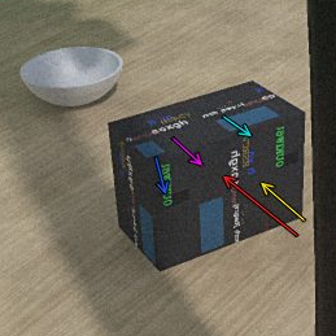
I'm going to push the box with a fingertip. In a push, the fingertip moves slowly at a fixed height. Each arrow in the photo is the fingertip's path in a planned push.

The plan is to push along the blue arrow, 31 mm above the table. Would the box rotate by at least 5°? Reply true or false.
true
